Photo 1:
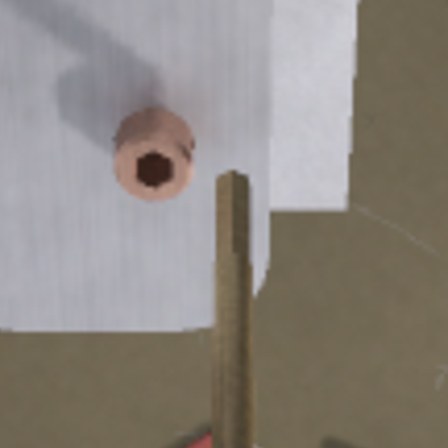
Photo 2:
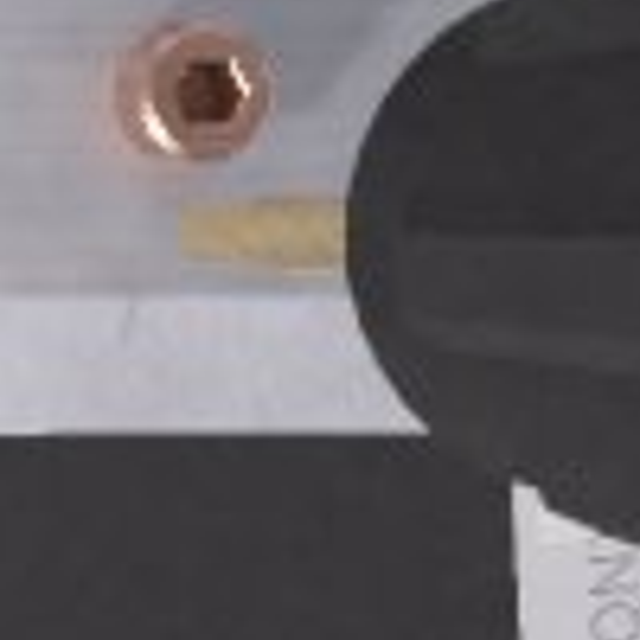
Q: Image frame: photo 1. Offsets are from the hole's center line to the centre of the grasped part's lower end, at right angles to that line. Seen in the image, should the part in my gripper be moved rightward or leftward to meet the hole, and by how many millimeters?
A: Leftward, 6.5 mm
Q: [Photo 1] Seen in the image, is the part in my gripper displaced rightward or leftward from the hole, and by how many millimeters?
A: Rightward, 6.5 mm
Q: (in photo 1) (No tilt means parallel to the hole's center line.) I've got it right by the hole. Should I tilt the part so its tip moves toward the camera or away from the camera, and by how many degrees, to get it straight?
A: Tip away from the camera, 6°
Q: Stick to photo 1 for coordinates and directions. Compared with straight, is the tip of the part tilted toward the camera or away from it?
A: The tip is tilted 6° toward the camera.
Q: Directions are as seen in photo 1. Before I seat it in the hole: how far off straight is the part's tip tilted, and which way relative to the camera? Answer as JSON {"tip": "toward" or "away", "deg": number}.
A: {"tip": "toward", "deg": 6}
